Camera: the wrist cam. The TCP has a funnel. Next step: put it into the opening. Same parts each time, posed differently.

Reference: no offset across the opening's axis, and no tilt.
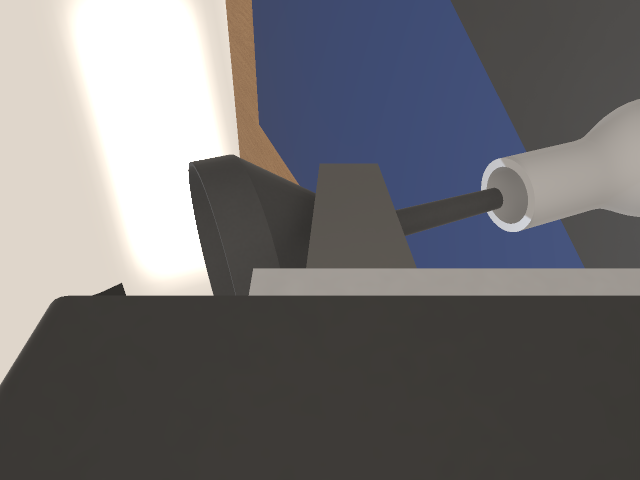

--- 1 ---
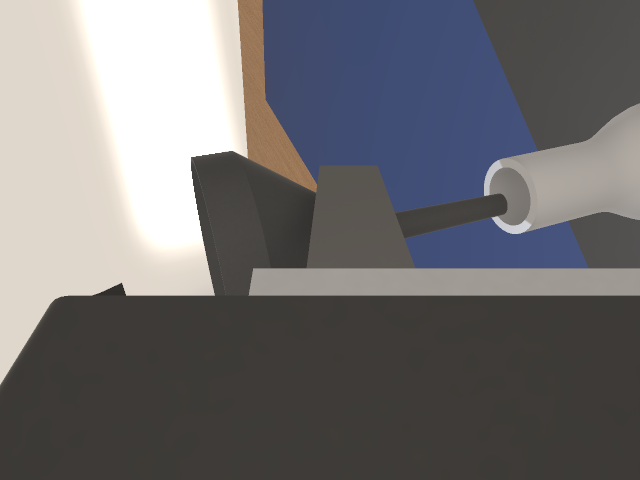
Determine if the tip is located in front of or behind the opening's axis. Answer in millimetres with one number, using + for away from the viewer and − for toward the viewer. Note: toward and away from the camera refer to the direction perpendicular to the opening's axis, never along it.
0.2
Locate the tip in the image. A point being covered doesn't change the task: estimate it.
(500, 204)
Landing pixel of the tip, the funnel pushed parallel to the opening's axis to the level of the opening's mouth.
(509, 202)
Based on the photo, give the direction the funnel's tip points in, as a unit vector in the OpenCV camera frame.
[0.94, -0.20, 0.27]

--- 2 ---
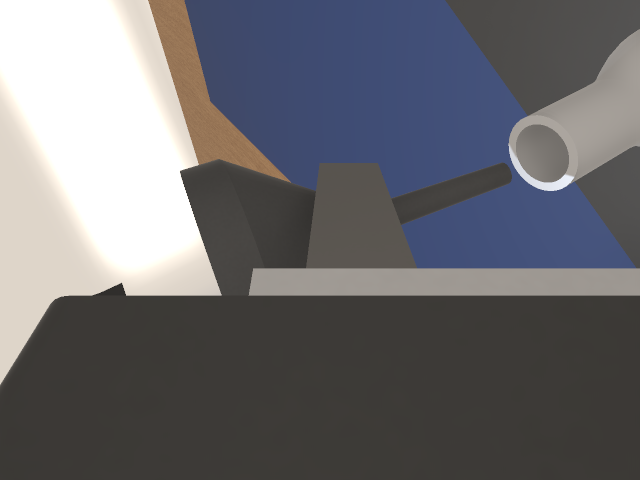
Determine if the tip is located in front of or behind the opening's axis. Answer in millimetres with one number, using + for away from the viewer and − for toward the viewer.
4.5
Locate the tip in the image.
(504, 173)
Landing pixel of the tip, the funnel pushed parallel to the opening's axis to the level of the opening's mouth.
(530, 159)
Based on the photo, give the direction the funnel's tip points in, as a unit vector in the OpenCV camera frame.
[0.92, -0.33, 0.20]

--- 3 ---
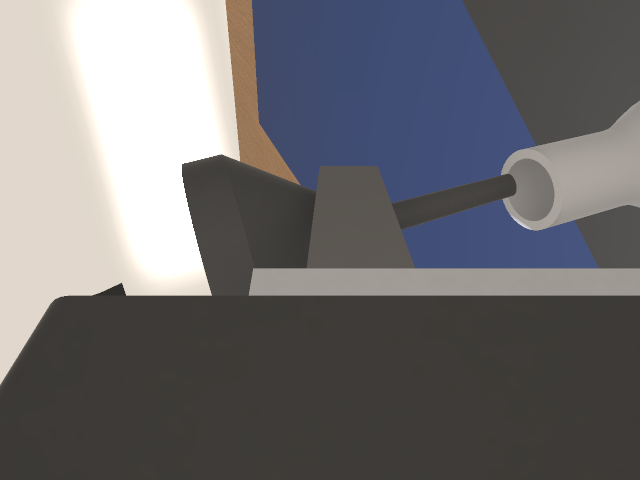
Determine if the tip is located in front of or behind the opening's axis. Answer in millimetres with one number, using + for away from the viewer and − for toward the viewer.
4.0
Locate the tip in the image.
(509, 184)
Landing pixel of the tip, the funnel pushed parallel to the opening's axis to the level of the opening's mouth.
(516, 183)
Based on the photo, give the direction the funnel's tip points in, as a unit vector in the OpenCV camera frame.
[0.95, -0.27, 0.16]
